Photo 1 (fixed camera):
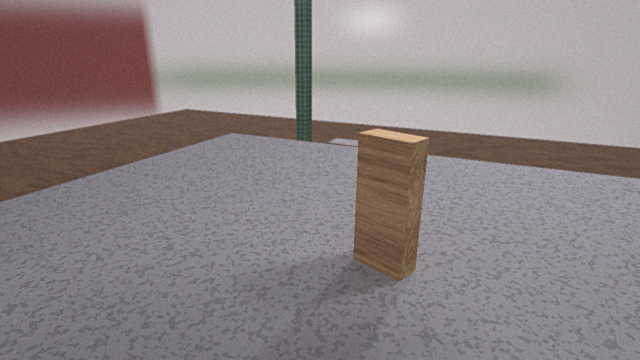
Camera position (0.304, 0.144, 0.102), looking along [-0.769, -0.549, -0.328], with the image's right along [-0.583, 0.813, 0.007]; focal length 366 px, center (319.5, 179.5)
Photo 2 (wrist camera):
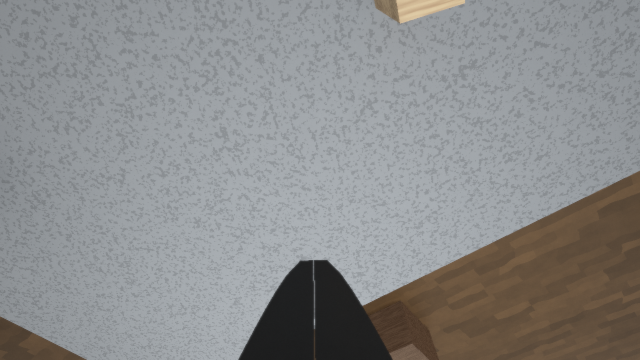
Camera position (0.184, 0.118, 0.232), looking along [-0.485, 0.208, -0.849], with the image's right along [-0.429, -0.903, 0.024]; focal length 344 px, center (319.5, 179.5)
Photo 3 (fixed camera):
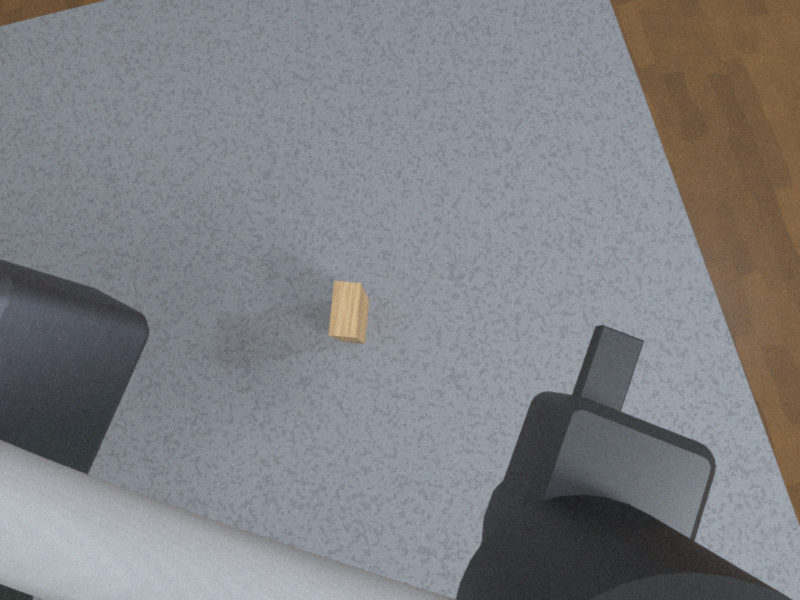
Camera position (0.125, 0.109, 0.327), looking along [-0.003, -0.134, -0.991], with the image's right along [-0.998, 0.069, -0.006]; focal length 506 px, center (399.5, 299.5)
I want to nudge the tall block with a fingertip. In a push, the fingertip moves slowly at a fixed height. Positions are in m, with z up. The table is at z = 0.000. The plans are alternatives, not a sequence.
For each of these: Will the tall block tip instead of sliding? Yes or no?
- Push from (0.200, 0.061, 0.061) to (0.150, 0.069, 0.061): Yes
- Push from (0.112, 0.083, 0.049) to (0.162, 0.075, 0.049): Yes
